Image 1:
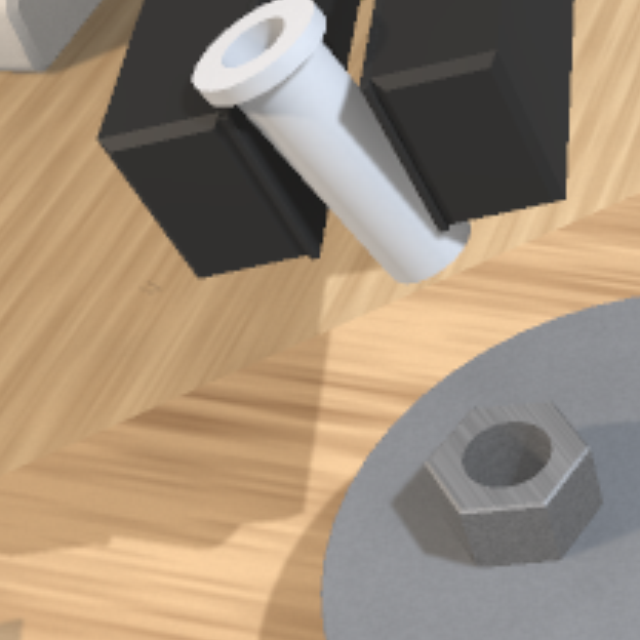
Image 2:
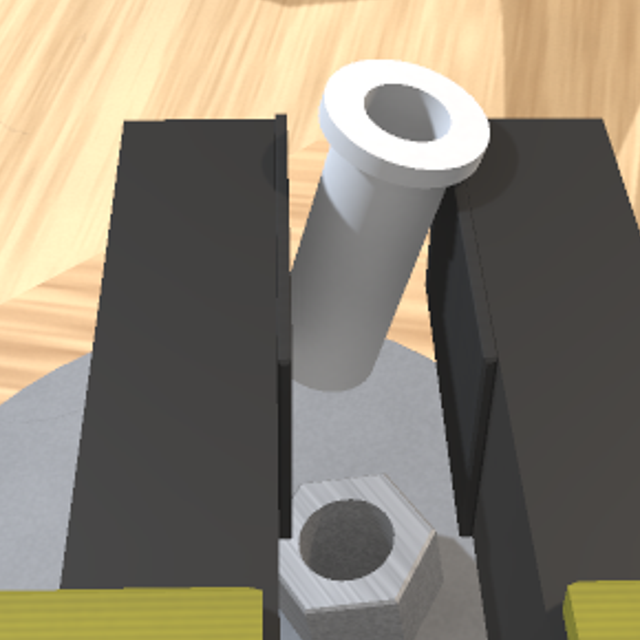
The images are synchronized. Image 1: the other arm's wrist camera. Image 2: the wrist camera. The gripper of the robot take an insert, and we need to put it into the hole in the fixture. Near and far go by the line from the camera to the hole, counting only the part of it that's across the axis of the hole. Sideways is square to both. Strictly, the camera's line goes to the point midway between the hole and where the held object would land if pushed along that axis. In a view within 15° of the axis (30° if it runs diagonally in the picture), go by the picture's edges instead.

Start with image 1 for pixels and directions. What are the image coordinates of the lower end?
(430, 248)

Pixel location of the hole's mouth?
(507, 454)

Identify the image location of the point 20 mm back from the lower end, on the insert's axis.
(317, 117)

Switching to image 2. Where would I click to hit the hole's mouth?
(346, 539)

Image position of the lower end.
(322, 350)

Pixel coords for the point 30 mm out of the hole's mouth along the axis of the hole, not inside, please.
(306, 369)

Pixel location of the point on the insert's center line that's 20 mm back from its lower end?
(375, 201)

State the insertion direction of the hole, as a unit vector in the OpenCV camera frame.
[0.15, 0.71, 0.69]

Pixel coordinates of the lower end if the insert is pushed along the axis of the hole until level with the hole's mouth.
(364, 543)

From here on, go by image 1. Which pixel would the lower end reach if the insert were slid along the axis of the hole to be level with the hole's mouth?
(491, 450)

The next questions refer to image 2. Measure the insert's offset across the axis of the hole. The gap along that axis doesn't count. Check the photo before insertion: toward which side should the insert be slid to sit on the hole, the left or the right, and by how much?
The left, 1.9 mm

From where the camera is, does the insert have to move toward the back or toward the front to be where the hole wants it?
back

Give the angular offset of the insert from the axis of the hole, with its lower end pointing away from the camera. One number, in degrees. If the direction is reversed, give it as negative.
3.9

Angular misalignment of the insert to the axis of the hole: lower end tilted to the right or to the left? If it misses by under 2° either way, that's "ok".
Left
